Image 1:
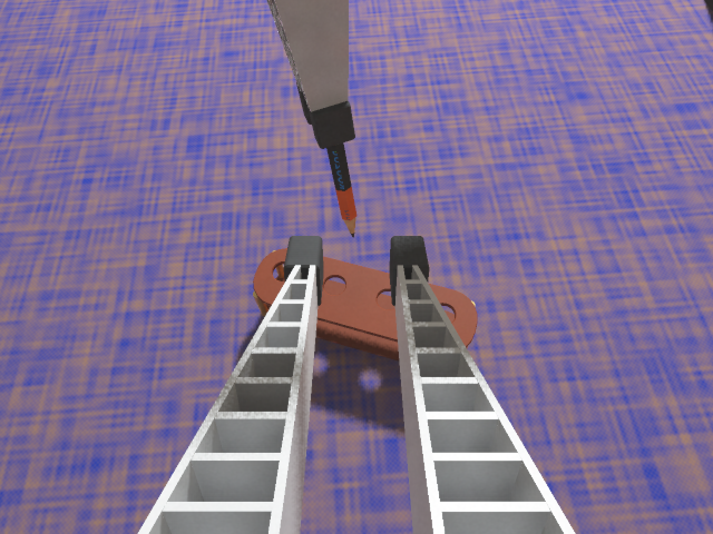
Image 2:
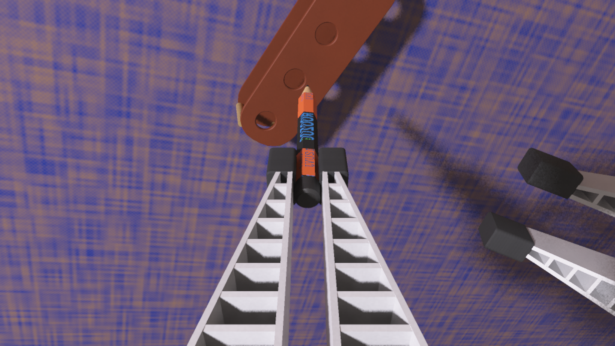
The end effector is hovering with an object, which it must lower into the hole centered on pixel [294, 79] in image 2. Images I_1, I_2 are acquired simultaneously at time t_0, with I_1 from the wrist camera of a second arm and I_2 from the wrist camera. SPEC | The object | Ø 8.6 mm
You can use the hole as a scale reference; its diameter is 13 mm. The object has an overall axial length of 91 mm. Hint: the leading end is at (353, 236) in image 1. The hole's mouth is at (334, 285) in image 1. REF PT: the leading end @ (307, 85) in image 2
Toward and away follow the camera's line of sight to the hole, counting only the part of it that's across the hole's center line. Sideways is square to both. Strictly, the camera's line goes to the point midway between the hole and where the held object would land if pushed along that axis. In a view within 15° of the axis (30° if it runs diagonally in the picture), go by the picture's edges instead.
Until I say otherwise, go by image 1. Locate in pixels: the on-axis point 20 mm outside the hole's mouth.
(332, 268)
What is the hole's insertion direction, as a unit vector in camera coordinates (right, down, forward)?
[0.03, 0.50, 0.87]
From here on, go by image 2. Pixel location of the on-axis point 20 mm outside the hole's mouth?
(300, 92)
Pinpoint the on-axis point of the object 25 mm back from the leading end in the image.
(307, 108)
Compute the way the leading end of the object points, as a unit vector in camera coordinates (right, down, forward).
[0.00, -0.59, 0.81]
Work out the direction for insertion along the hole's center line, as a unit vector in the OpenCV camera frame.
[-0.19, -0.54, 0.82]
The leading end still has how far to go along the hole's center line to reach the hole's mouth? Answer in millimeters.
44 mm
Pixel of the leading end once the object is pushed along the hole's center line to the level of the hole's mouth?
(293, 58)
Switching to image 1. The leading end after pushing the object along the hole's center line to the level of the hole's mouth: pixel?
(355, 277)
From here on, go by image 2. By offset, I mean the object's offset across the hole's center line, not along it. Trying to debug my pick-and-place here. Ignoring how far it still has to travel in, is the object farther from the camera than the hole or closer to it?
Closer
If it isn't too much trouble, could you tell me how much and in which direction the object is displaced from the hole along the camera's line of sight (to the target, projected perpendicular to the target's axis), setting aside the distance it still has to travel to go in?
12 mm toward the camera
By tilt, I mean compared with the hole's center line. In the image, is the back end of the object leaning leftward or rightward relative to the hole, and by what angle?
Leftward, 11°
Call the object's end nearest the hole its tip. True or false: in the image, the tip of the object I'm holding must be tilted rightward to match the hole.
False
